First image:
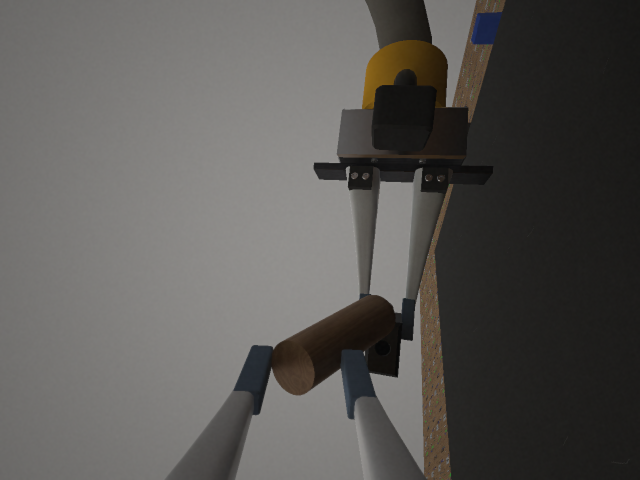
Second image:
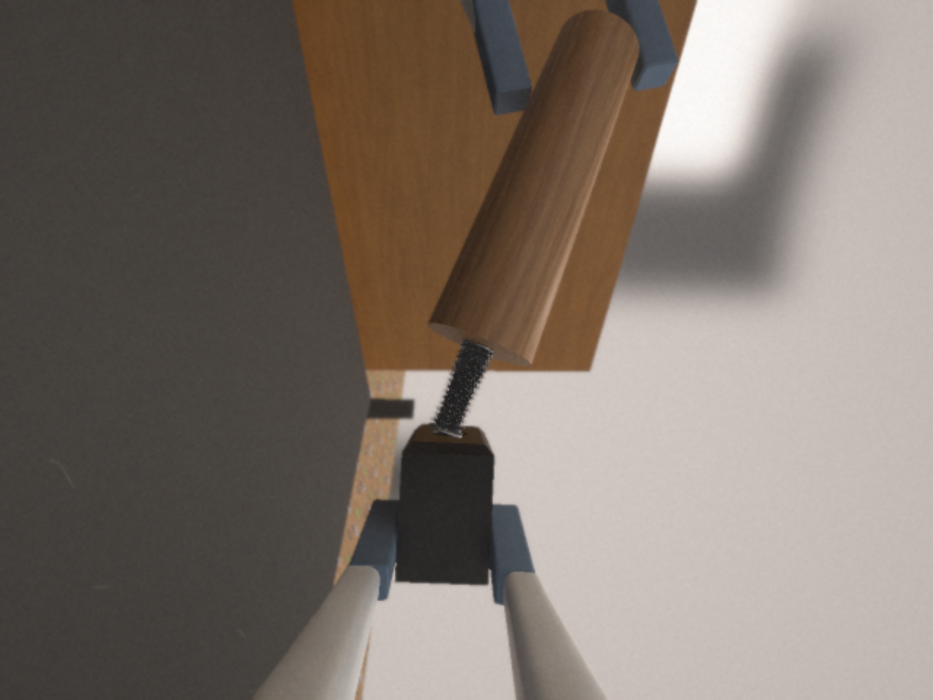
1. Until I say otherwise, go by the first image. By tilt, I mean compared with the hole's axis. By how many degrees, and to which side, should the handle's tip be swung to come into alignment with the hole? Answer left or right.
19.3 degrees, left
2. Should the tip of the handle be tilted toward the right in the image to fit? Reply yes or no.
no
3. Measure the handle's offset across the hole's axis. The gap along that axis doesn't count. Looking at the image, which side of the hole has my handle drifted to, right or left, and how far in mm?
Right, 3.2 mm
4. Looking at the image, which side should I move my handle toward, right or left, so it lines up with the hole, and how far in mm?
Left, 3.2 mm
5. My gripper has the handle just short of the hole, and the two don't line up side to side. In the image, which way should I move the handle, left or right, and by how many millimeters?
Left, 3.2 mm
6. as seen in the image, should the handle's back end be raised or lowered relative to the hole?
it should be raised.
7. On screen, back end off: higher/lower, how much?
Lower, 3.2°
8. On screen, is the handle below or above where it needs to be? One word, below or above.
above
